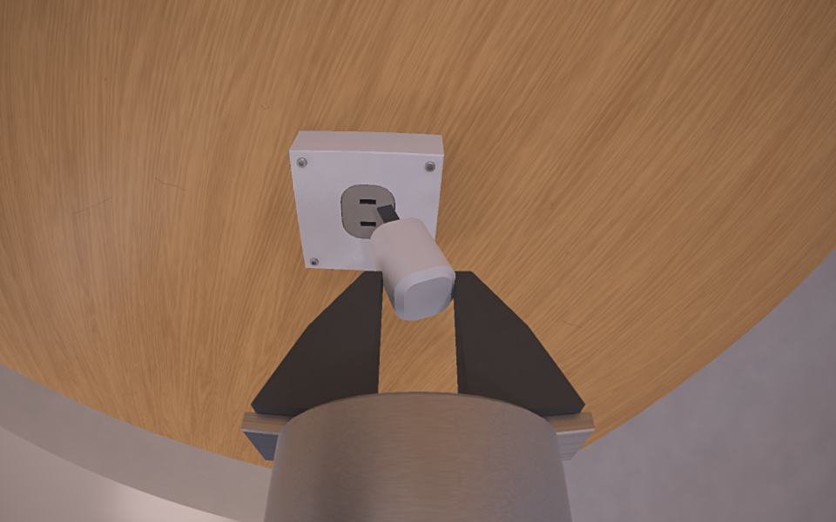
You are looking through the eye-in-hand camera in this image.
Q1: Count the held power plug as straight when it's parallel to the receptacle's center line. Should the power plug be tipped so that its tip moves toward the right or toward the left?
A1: Its tip should move toward the right.

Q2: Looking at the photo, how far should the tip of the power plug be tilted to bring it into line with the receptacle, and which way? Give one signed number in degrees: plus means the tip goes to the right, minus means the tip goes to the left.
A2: 21°

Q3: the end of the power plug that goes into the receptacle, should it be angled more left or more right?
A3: right

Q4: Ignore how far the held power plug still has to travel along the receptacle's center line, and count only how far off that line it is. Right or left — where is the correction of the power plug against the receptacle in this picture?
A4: Left

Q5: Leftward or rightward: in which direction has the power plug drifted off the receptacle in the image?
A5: Rightward

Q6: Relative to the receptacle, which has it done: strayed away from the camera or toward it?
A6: toward

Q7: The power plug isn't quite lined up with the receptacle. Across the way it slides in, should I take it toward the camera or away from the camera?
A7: away

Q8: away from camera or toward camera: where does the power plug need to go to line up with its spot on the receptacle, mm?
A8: away from camera, 6.4 mm
